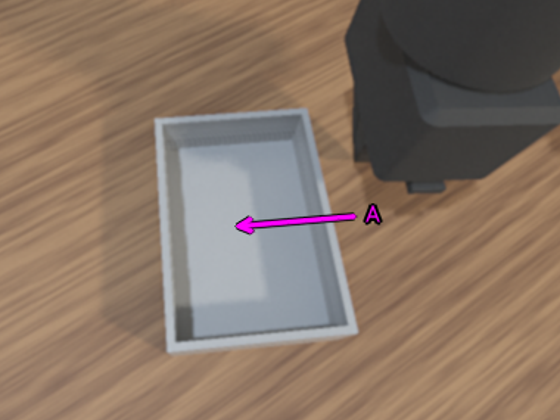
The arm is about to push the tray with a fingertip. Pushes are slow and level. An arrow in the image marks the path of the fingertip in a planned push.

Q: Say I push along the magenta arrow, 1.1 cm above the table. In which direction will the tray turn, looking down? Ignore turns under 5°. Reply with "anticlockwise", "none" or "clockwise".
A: none

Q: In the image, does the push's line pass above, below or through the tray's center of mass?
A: Through it

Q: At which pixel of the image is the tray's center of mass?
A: (242, 228)

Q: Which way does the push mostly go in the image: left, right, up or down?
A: left

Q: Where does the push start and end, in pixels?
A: From (353, 216) to (238, 226)
